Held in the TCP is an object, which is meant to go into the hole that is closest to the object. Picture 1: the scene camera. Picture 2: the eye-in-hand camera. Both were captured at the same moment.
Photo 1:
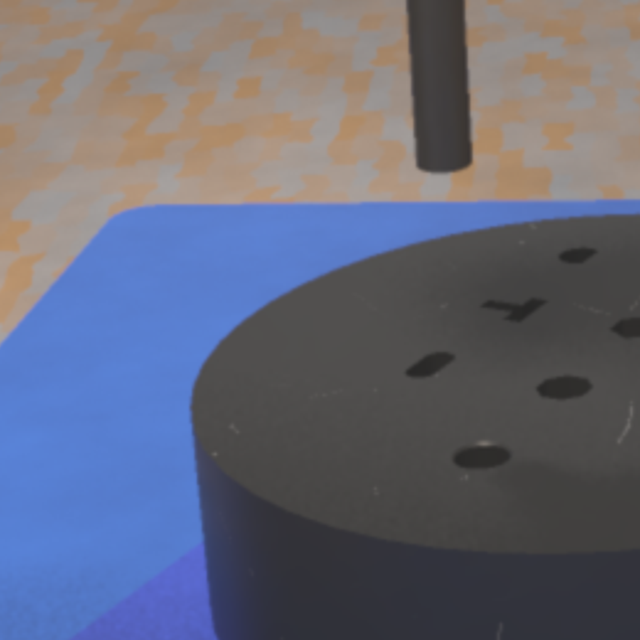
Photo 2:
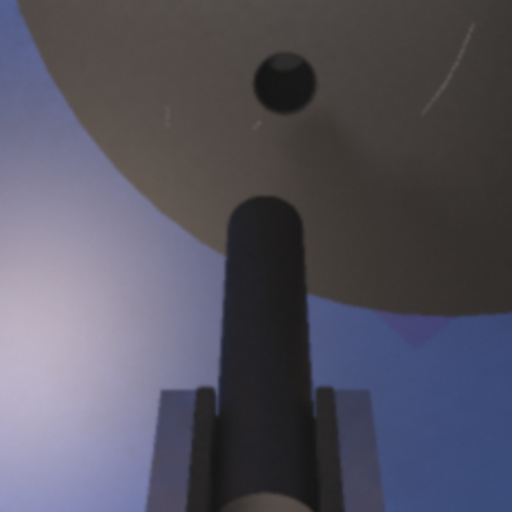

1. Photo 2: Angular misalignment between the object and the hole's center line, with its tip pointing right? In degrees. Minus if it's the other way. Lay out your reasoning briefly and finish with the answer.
Tip at (265, 229)
50 mm back along its center line: (265, 425)
If it were straight, that would be at (264, 412)
The difference has a component of 0.5 px right
At about 8.17 px/mm, that's 0.5 / 8.17 = 0.1 mm
Its back end leans asin(0.1 / 50) = 0° that way
Answer: 0
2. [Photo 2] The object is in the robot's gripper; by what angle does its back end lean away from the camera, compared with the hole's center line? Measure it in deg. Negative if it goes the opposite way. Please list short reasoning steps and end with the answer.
Tip at (265, 229)
50 mm back along its center line: (265, 425)
If it were straight, that would be at (264, 412)
The difference has a component of 13.1 px away from the camera
At about 6.62 px/mm, that's 13.1 / 6.62 = 2.0 mm
Its back end leans asin(2.0 / 50) = 2° that way, so its tip points toward the camera
Answer: 2
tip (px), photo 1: (444, 162)
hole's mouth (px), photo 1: (482, 455)
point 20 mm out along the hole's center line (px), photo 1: (476, 372)
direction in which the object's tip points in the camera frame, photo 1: [0.00, 0.95, 0.31]
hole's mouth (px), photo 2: (285, 84)
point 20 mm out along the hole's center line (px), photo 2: (286, 118)
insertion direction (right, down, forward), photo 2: [0.00, -0.56, 0.83]
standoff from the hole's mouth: 69.5 mm
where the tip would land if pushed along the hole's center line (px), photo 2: (266, 83)
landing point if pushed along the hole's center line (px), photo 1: (464, 458)
